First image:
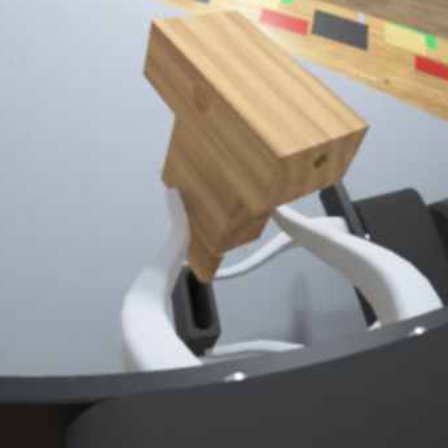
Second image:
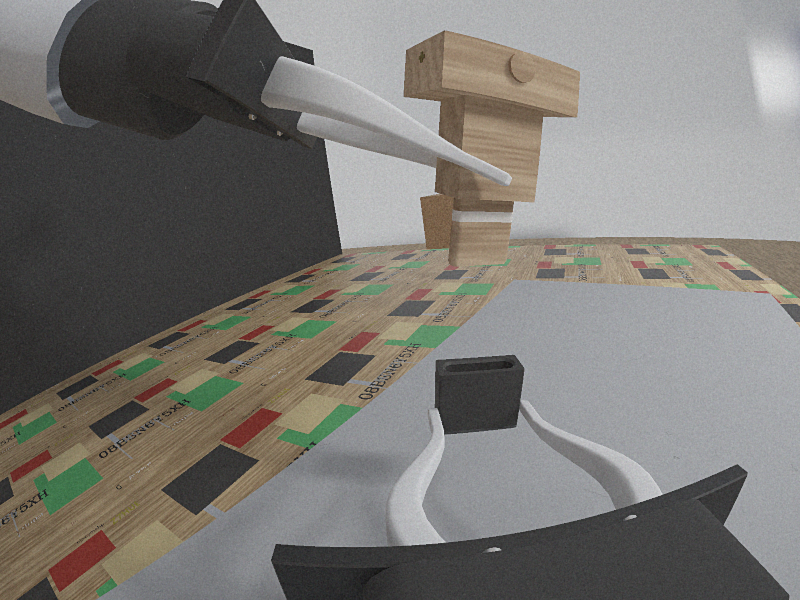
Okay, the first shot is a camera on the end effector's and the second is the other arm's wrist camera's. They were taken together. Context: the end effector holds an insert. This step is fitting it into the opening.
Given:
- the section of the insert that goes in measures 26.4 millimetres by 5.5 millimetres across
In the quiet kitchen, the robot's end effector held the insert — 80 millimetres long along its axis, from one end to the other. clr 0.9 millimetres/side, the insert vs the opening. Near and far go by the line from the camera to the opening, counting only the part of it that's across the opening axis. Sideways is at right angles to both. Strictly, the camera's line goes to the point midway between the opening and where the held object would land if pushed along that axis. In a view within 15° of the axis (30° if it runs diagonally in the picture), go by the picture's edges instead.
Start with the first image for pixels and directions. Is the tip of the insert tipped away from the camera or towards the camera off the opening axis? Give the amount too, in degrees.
Towards, 6 deg

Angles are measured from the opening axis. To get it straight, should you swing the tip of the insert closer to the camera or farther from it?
farther

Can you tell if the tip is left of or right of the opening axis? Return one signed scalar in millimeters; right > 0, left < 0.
-8.4

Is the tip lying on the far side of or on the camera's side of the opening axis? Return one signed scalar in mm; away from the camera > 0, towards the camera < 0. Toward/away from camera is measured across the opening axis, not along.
-4.0

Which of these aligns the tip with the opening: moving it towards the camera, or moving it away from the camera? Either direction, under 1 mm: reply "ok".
Away

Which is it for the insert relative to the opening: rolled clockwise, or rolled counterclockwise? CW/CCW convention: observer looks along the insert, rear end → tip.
Counterclockwise

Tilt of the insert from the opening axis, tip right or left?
Left

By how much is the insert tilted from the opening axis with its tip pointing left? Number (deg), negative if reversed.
3

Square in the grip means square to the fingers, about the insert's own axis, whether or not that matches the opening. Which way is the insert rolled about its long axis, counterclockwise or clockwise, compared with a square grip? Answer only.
Counterclockwise
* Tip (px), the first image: [191, 255]
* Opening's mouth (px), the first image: [199, 299]
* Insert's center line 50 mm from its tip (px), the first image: [227, 154]
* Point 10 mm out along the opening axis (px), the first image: [203, 289]
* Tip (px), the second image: [478, 263]
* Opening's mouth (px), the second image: [479, 364]
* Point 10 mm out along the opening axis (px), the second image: [481, 342]
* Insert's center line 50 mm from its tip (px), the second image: [490, 133]
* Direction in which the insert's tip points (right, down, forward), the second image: [-0.05, 0.92, 0.39]
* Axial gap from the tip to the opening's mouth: 39.5 mm
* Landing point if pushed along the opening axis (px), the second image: [474, 354]
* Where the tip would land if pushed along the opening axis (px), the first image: [177, 301]
